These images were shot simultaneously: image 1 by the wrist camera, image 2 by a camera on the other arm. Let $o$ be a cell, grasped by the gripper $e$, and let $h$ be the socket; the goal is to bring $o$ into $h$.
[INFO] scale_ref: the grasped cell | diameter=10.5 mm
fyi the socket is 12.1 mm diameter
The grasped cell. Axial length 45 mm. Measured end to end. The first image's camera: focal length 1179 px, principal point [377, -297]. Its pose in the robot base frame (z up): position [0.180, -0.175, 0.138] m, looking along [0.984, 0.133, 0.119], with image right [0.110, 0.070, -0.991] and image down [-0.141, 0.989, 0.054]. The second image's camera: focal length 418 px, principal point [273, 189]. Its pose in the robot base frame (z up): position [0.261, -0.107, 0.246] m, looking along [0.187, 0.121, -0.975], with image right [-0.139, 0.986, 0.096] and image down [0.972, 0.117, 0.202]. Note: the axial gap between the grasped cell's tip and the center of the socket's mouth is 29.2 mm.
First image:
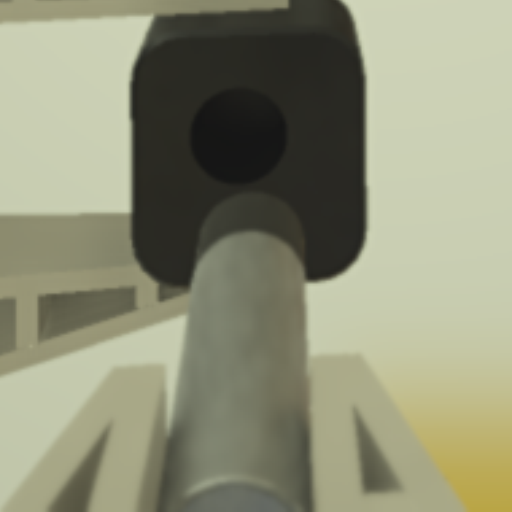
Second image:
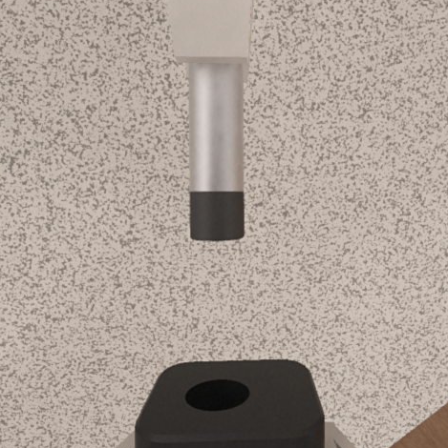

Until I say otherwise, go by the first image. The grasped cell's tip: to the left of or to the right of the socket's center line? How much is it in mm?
right, 2.4 mm
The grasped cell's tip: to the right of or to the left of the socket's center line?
right
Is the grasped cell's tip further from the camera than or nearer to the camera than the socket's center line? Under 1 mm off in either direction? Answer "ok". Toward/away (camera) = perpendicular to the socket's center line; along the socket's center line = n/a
ok
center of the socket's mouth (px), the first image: [238, 136]
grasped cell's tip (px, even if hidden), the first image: [251, 242]
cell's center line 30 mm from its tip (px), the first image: [240, 426]
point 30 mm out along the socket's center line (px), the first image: [227, 247]
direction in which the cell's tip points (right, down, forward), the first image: [-0.08, 0.00, 1.00]
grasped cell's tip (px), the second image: [217, 238]
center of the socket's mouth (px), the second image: [217, 394]
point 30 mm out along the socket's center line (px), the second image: [216, 235]
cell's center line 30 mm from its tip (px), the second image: [216, 84]
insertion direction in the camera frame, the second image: [0.01, 1.00, 0.01]
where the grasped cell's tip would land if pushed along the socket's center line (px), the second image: [218, 388]
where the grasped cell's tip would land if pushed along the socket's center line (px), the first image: [258, 135]
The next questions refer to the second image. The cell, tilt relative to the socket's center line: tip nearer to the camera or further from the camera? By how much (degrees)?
0°
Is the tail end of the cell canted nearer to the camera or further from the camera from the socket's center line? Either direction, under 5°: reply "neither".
neither
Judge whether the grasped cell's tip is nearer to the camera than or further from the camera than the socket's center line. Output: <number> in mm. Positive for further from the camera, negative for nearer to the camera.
+2.4
